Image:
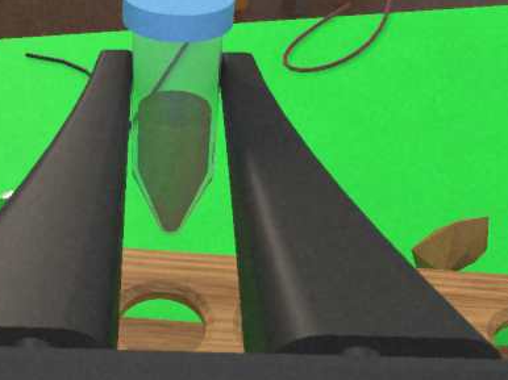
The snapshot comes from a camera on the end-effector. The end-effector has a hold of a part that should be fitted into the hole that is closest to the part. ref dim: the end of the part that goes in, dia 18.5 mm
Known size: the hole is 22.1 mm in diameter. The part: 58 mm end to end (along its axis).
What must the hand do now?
Move the part 1 mm left and 2 mm to the near side. Then guide it straight in.
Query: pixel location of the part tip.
[170, 229]
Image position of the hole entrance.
[161, 318]
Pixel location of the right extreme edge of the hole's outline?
[206, 321]
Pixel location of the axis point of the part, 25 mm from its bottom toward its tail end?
[173, 137]
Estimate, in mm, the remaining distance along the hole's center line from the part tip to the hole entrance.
26 mm
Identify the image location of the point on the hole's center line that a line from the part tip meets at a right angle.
[164, 233]
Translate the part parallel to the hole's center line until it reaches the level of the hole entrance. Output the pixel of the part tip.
[167, 314]
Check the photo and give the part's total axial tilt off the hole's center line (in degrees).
0.1 degrees
